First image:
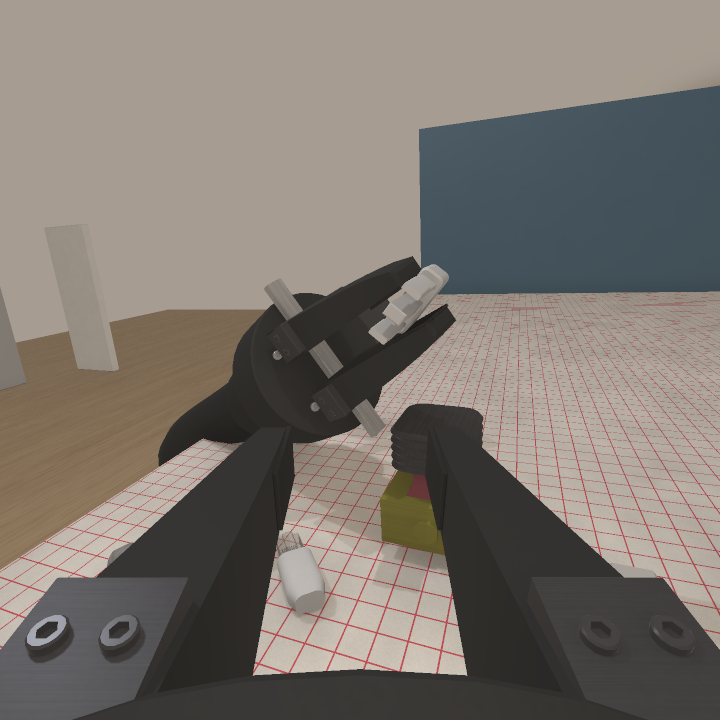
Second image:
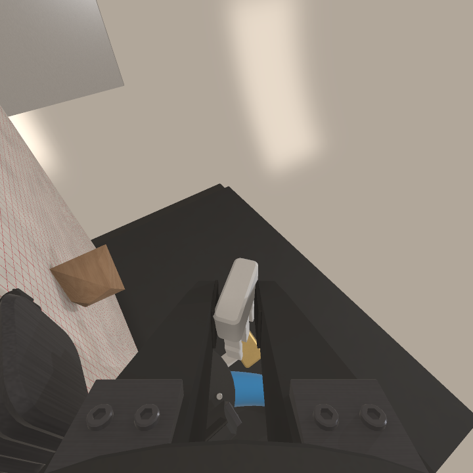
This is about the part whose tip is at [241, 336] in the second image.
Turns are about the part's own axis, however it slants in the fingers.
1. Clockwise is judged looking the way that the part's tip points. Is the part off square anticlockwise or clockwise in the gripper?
clockwise
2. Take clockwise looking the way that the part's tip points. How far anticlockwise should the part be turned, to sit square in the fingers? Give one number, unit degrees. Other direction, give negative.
18
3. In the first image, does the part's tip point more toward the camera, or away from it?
toward
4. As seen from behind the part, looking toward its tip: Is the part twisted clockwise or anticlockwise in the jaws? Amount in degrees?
clockwise, 18°
